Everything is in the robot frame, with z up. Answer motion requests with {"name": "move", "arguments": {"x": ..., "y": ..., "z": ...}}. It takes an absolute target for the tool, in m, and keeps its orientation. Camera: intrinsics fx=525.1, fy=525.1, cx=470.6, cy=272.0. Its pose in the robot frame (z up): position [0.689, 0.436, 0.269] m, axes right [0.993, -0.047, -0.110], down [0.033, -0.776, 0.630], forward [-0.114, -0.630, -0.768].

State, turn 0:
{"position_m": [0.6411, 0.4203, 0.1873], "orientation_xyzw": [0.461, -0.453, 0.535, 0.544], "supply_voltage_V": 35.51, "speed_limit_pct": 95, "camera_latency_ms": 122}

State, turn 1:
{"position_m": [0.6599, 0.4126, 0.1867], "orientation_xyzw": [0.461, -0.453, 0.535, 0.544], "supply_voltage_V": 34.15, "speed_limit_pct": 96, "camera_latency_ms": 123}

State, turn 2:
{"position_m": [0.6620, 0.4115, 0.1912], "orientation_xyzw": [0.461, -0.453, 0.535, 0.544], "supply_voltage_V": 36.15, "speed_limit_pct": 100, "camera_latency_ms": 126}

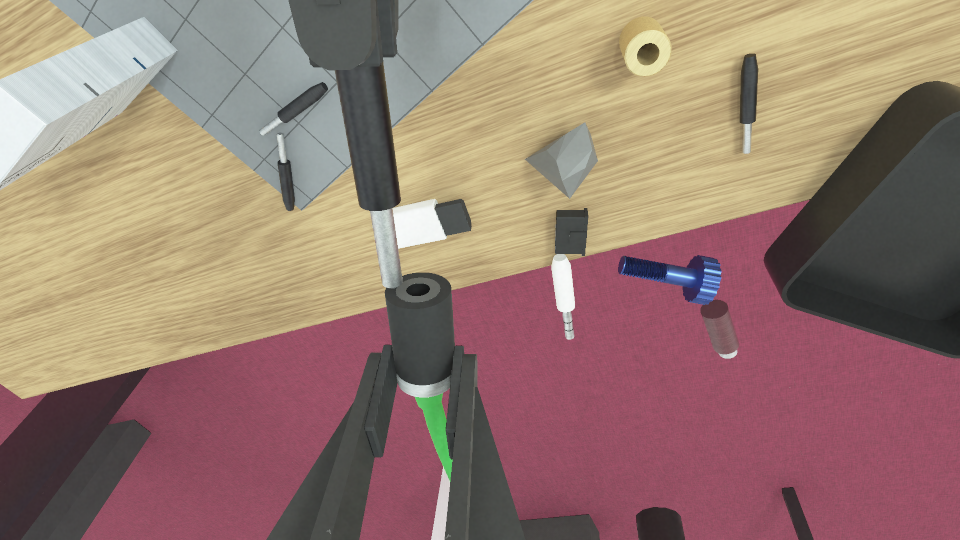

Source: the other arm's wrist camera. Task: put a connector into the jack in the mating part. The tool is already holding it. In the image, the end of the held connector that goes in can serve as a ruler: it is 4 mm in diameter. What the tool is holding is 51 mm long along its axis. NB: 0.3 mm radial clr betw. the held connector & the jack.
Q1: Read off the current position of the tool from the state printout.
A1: [0.6620, 0.4115, 0.1912]

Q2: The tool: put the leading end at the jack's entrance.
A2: {"name": "move", "arguments": {"x": 0.6669, "y": 0.4104, "z": 0.1913}}

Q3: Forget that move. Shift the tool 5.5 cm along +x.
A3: {"name": "move", "arguments": {"x": 0.7170, "y": 0.4115, "z": 0.1912}}
